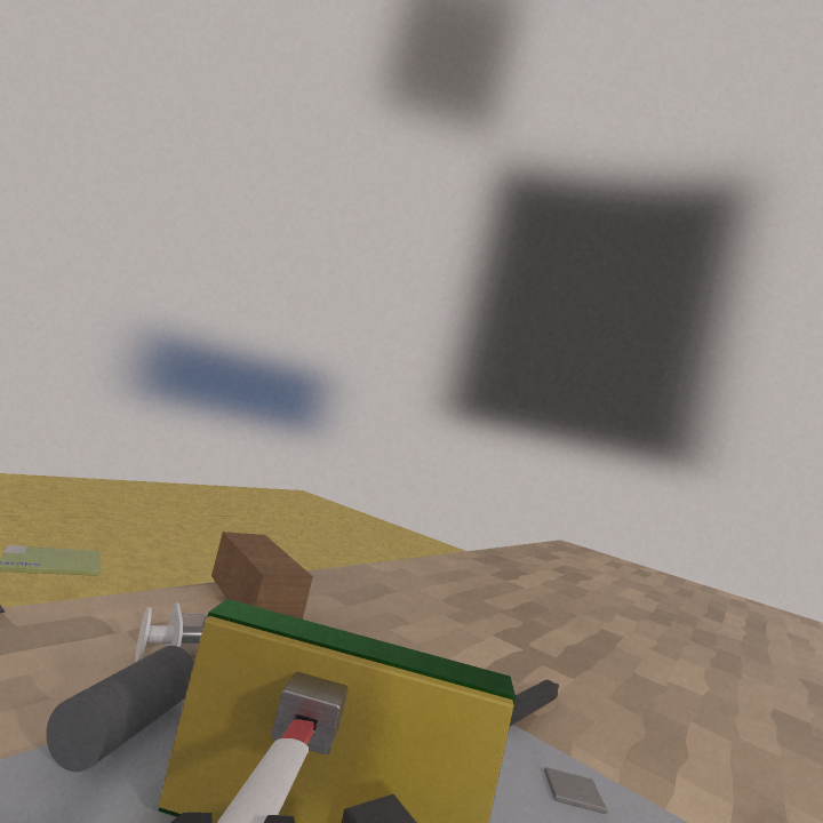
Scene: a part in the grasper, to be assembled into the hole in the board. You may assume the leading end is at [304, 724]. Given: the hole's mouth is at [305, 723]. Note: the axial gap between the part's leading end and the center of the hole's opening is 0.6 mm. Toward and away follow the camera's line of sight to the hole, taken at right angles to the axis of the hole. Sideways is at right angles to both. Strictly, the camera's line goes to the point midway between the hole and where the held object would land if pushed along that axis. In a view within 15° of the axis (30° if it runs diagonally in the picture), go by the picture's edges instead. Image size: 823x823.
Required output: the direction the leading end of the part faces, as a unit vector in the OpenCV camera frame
[0.10, 0.11, 0.99]
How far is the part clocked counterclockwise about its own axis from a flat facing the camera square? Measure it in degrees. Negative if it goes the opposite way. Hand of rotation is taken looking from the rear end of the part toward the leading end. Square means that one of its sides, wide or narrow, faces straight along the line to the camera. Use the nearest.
25
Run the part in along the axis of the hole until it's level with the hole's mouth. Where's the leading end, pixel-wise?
[305, 723]
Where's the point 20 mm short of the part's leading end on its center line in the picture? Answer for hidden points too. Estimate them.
[281, 762]
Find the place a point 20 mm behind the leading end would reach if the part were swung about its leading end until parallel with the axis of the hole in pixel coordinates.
[283, 764]
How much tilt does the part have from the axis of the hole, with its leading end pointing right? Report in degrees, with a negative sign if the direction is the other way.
2
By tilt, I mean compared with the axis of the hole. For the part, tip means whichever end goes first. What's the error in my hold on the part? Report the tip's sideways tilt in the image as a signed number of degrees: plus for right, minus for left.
2°
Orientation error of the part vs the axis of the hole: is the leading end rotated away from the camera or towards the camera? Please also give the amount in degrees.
1° away
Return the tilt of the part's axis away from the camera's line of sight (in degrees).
30
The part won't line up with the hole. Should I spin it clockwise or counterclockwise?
Spin it 8° clockwise.
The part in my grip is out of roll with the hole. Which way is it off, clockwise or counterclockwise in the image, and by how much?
Counterclockwise, by 8°.
